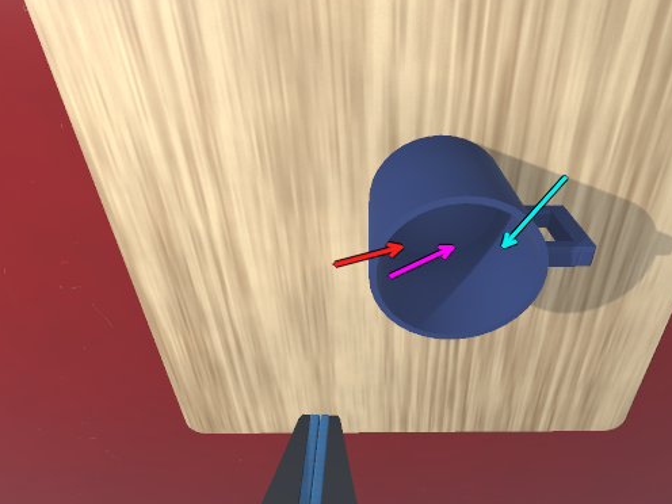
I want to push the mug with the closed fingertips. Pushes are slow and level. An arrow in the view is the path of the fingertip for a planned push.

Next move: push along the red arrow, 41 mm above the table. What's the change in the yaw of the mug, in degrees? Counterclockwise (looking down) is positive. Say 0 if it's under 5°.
0
